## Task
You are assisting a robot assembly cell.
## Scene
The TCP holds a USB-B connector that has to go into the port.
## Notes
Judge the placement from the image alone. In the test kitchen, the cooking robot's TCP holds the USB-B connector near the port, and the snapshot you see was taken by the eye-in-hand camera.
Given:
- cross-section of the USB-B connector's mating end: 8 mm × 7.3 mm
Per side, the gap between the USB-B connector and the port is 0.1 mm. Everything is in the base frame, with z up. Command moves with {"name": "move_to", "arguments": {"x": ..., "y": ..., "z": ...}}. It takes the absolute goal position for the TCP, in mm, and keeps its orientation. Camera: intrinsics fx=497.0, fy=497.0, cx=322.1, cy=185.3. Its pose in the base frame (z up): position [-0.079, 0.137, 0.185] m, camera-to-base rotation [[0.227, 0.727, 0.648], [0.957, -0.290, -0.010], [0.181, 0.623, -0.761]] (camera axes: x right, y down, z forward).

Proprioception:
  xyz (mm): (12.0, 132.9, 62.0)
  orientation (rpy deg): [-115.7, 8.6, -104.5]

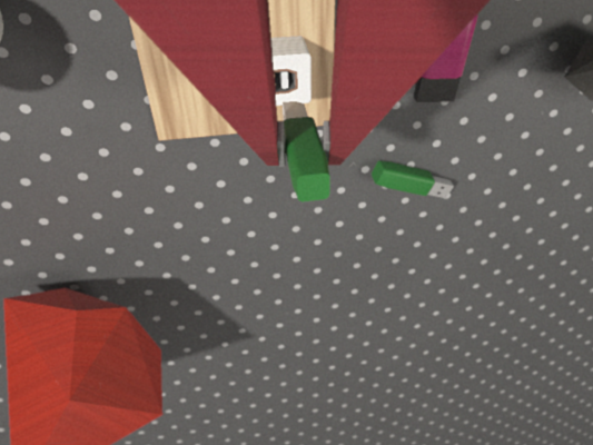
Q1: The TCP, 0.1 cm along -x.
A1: {"name": "move_to", "arguments": {"x": 11.0, "y": 132.9, "z": 62.0}}
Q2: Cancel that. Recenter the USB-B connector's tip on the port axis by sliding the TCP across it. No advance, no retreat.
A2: {"name": "move_to", "arguments": {"x": 12.0, "y": 132.8, "z": 62.0}}
